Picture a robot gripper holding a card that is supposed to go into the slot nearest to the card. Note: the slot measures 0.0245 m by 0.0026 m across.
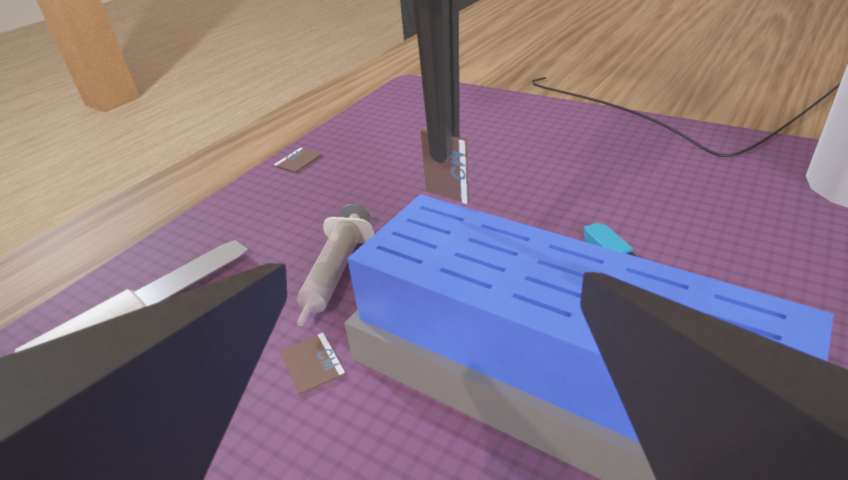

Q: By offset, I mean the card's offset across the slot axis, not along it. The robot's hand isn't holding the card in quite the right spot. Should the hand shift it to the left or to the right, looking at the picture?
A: It should shift it to the left.

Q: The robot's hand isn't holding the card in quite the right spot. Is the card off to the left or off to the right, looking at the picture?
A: It's off to the right.

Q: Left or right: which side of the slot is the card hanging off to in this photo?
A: right

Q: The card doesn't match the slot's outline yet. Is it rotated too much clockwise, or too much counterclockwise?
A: It's rotated too much clockwise.

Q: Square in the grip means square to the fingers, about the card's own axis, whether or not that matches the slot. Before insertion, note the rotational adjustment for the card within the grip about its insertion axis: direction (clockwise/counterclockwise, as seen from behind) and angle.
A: Counterclockwise, 4°

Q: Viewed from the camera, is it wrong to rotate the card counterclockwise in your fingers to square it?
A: No

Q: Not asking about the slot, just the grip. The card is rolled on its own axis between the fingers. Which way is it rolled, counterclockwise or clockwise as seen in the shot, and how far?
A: Clockwise, 4°
